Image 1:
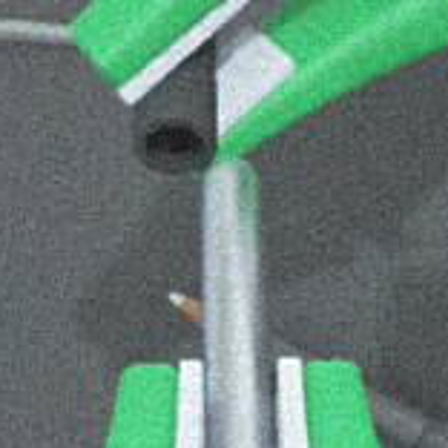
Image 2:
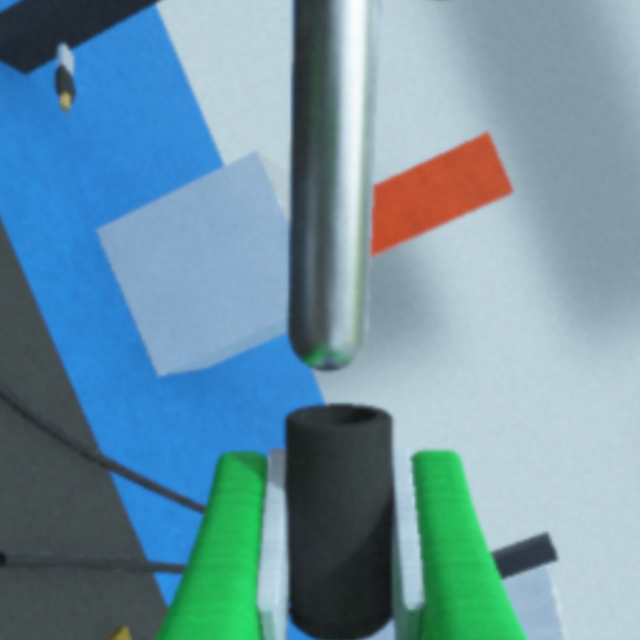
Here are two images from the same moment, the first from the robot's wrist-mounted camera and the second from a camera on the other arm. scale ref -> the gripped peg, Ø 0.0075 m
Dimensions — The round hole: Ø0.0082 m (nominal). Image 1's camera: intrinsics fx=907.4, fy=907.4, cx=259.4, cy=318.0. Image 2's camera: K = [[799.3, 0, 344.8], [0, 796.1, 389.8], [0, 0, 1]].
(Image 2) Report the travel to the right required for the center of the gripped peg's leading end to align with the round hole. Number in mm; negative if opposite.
1.2
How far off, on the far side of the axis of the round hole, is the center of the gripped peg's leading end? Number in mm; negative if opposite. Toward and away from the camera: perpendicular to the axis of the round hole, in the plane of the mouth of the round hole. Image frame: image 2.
-7.6
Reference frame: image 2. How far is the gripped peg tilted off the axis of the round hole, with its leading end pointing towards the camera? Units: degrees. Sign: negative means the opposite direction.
-2
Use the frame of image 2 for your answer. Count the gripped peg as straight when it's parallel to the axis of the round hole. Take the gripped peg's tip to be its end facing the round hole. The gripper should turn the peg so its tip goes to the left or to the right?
So the tip goes to the right.
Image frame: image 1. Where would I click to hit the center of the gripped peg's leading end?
[230, 167]
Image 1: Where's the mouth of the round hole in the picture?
[175, 147]
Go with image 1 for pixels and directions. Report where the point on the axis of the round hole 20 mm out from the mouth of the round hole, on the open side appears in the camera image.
[172, 268]
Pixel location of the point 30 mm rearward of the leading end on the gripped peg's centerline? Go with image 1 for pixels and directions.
[238, 365]
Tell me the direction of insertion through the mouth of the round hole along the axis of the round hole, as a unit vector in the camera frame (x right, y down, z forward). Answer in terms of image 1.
[-0.04, -0.83, 0.55]
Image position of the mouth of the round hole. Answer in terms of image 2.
[338, 414]
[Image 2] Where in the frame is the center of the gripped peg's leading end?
[326, 370]
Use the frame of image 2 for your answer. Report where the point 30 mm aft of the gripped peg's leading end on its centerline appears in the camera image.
[335, 31]
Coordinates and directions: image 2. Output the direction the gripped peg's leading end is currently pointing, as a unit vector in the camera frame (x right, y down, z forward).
[-0.03, 0.97, 0.24]
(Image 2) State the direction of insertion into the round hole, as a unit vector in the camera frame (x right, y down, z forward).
[0.01, 0.98, 0.20]
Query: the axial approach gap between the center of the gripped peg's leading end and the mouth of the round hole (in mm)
6.2 mm
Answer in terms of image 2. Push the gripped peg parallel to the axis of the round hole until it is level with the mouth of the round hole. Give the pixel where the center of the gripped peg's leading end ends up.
[326, 433]
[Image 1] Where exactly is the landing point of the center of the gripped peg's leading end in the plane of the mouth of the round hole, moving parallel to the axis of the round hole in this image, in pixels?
[229, 132]
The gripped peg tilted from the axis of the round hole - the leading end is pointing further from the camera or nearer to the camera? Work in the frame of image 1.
further
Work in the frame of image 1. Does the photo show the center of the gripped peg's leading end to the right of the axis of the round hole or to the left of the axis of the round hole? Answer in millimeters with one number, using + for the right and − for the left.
7.1
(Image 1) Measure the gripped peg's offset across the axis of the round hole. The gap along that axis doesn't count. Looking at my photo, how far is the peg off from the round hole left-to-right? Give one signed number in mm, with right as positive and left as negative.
+7.1 mm
